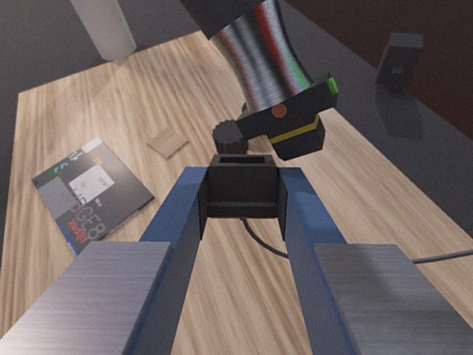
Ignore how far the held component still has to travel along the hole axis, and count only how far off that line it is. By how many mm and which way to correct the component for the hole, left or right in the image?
29.4 mm left
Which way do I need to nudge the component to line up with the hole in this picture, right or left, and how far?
Left, 29.4 mm
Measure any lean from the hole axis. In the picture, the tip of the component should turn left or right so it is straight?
left
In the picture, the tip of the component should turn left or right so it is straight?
left
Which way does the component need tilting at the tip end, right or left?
Left
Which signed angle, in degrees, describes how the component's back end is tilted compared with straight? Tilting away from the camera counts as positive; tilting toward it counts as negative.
-11°
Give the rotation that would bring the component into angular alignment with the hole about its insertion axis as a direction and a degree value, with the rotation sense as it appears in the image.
anticlockwise 23 deg
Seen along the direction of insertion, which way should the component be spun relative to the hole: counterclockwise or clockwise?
It should be spun counterclockwise.
